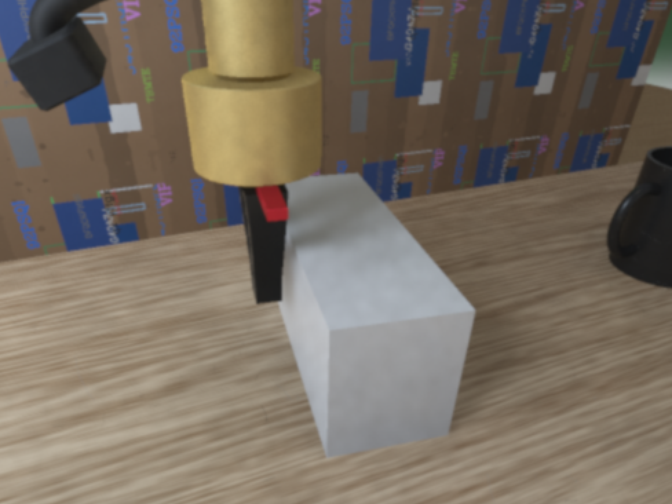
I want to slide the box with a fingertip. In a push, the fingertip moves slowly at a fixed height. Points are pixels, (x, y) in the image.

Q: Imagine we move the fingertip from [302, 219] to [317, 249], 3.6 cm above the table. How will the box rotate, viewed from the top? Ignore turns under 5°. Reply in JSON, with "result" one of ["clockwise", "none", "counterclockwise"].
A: {"result": "none"}
